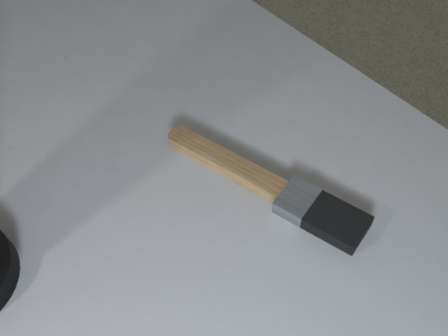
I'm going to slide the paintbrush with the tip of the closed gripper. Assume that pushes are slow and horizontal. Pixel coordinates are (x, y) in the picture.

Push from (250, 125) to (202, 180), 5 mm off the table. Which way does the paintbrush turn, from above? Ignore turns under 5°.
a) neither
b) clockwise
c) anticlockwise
c
